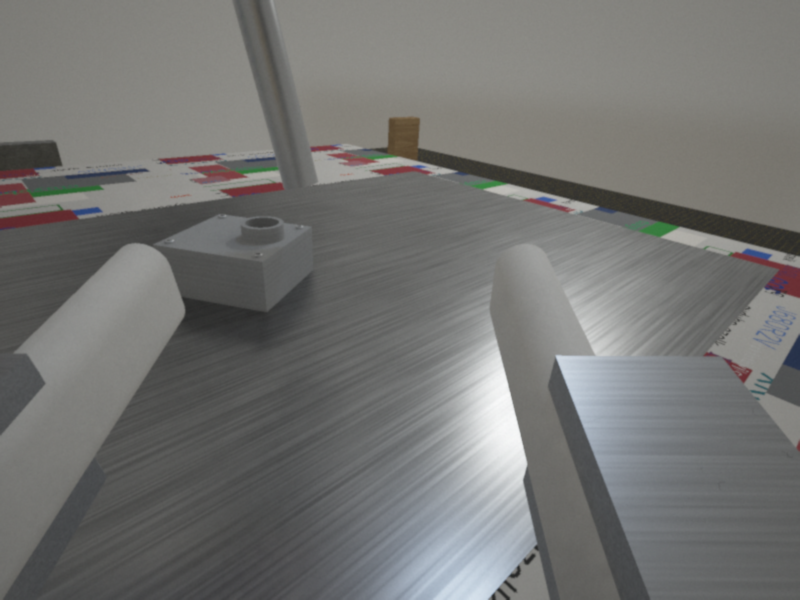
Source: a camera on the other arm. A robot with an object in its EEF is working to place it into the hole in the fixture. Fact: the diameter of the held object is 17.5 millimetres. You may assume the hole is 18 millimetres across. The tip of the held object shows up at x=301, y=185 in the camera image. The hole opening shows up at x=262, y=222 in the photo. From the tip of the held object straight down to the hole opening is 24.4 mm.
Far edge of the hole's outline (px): x=262, y=217
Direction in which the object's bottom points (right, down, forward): [0.17, 0.89, 0.42]
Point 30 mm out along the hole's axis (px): x=257, y=166
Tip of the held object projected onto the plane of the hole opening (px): x=303, y=231

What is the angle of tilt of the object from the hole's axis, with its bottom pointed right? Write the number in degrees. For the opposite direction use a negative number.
12

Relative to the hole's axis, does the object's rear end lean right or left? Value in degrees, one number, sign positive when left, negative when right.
12

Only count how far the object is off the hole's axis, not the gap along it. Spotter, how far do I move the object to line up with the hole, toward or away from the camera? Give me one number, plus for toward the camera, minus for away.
-17 mm

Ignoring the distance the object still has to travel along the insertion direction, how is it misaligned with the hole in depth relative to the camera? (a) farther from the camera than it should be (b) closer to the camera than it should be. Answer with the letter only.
b

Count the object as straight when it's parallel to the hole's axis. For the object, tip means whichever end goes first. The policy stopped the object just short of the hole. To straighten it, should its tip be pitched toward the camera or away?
Its tip should be pitched away from the camera.

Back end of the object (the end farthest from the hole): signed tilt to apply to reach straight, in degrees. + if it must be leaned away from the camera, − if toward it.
-5°
